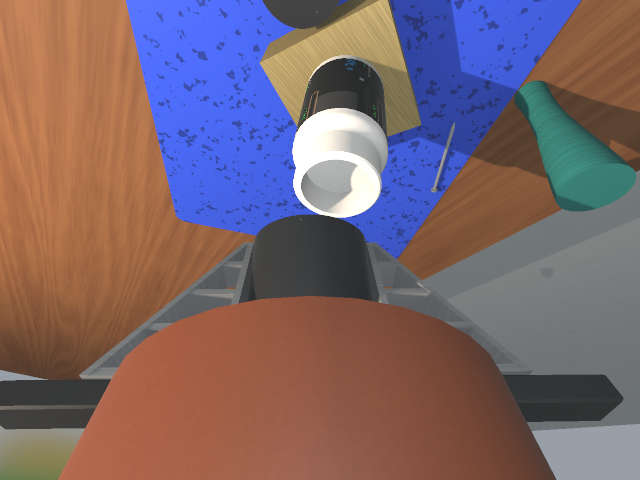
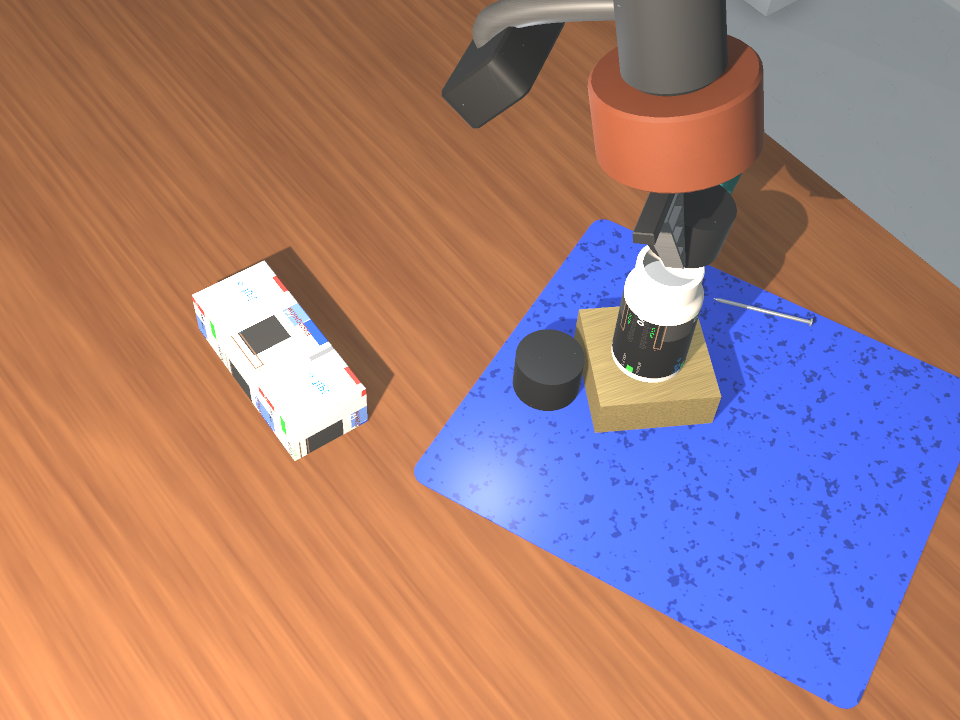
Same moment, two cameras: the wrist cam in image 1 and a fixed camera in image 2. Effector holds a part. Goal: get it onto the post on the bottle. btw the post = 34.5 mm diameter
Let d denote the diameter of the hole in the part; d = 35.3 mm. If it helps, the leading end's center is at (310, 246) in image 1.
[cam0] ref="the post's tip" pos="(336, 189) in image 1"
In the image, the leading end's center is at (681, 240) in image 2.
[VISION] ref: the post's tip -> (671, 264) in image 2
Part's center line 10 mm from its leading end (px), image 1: (310, 272)
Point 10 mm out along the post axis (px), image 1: (335, 207)
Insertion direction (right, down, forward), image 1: [0.09, -0.77, 0.63]
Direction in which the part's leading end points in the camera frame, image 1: [-0.01, -0.84, 0.55]
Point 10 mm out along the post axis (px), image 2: (674, 251)
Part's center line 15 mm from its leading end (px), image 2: (690, 217)
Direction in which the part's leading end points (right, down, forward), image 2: [-0.18, 0.63, 0.75]
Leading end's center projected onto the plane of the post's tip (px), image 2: (671, 276)
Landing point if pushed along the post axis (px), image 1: (317, 191)

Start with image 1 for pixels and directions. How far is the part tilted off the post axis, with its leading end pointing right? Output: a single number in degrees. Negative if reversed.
-6

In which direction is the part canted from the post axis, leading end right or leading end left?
Left

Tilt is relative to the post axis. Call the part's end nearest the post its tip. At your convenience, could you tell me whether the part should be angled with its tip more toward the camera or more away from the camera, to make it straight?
Away

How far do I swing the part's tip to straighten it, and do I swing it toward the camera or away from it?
6°, away from the camera

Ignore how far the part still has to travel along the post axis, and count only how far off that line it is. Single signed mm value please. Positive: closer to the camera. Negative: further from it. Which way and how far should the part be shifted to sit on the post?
2.6

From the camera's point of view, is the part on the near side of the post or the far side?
The far side.

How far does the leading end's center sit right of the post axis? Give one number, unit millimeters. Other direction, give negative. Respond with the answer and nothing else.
-7.3

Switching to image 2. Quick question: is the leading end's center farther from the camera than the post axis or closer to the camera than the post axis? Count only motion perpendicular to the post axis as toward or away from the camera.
Closer

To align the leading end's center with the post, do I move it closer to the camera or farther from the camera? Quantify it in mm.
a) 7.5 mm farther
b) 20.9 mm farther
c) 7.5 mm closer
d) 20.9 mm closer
a

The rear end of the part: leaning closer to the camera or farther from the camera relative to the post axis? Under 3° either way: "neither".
Farther
